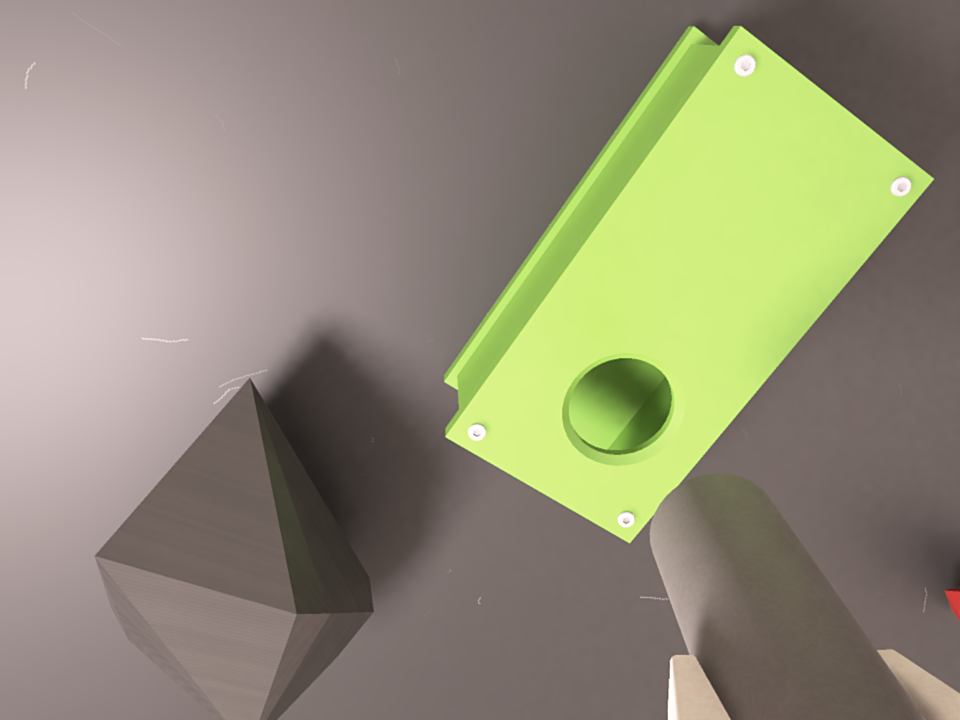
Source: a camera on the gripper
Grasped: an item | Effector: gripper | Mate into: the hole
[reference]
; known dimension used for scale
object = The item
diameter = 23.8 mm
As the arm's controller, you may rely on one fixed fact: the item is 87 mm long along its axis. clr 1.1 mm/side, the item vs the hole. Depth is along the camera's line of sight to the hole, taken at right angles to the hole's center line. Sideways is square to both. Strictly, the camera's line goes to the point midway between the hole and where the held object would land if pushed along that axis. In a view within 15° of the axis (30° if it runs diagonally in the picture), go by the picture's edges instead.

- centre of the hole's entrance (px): (623, 410)
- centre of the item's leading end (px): (714, 532)
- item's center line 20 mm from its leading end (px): (745, 591)
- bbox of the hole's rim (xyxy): [570, 361, 676, 458]
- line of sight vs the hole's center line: 27°
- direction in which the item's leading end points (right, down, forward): [0.01, -0.29, 0.96]
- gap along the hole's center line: 53 mm
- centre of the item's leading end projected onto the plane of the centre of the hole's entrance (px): (648, 411)

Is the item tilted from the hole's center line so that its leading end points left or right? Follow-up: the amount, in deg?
1° right

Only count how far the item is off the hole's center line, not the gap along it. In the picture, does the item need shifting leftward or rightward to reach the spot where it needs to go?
It needs shifting leftward.

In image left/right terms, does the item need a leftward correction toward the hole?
Yes

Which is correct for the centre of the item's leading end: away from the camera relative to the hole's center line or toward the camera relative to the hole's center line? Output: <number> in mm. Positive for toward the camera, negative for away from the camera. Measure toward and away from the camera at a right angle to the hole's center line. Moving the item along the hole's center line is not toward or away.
-3

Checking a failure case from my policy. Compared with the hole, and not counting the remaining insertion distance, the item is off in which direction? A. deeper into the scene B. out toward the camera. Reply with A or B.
A

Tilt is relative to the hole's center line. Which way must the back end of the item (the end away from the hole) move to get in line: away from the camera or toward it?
Away from the camera

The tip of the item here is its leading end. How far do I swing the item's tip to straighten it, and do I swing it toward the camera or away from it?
5°, toward the camera
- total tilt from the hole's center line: 5°
